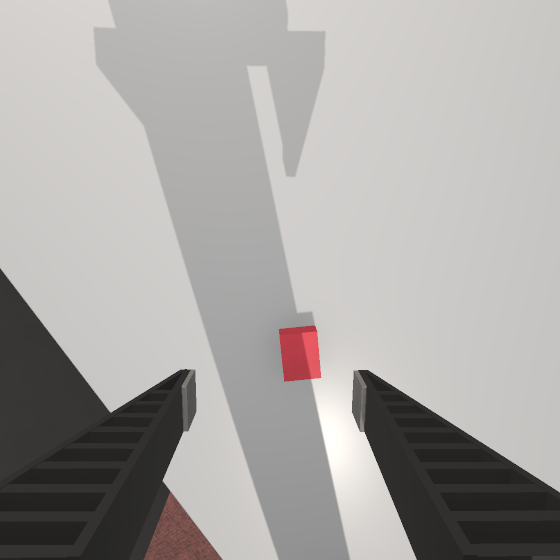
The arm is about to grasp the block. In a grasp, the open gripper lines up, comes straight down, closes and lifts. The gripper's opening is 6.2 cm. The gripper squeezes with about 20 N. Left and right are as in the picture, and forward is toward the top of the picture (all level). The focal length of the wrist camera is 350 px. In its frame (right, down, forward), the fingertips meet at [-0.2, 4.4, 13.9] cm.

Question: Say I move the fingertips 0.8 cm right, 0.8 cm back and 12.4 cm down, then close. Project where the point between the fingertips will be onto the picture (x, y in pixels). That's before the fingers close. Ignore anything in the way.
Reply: [286, 321]

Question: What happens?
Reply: A finger catches its edge, and pushes it aside.
